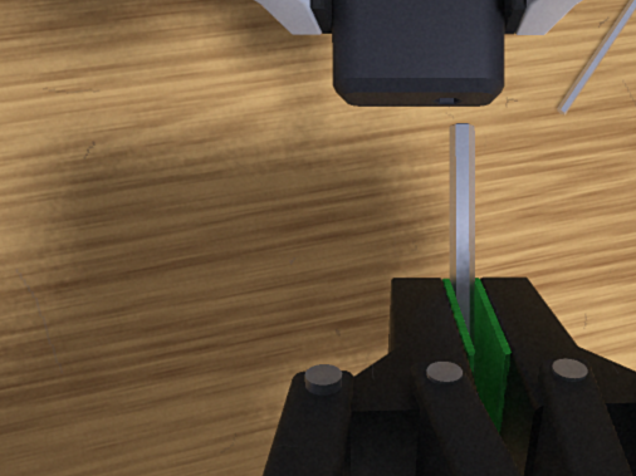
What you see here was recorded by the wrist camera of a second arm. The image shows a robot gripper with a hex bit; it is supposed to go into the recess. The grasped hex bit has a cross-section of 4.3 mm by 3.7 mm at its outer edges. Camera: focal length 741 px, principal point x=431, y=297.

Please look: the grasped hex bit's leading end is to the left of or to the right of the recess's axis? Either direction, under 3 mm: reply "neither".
neither
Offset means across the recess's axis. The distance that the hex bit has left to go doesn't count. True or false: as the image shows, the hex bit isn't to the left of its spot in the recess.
True
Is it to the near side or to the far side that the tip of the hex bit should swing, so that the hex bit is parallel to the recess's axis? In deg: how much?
0°
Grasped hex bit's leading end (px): x=461, y=125
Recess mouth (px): x=447, y=101
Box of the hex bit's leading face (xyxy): [449, 122, 474, 127]
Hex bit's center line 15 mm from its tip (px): x=462, y=216
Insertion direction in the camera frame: [0.00, -1.00, -0.03]
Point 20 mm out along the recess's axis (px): x=447, y=222
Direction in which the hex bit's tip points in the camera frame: [0.00, -1.00, -0.03]
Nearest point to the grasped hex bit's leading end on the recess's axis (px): x=447, y=125
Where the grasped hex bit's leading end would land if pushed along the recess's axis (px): x=461, y=101
